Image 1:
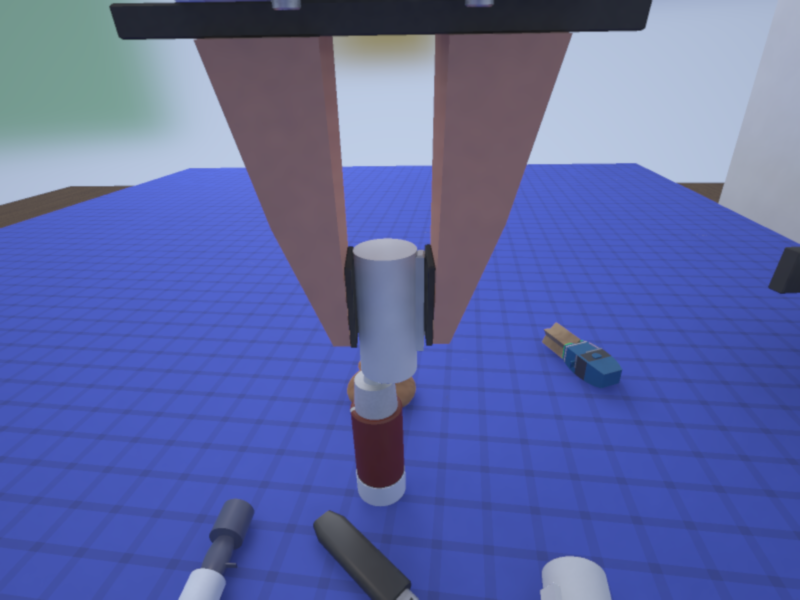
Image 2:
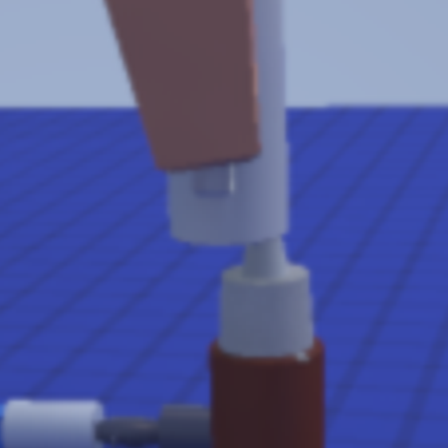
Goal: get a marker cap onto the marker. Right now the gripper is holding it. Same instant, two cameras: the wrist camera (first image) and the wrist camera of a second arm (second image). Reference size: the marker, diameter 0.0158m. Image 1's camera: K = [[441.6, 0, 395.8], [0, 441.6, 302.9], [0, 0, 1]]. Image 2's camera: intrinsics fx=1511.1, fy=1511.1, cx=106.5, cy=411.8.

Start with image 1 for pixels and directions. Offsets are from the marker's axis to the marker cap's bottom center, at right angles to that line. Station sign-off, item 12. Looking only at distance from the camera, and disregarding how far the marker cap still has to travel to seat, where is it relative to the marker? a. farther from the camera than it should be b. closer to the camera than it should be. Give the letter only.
b
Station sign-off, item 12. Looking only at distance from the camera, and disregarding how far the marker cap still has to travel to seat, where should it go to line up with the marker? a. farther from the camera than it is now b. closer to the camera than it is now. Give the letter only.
a
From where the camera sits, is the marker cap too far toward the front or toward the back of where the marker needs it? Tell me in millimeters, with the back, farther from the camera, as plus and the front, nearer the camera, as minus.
-5.5 mm
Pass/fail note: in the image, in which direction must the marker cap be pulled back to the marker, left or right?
Left
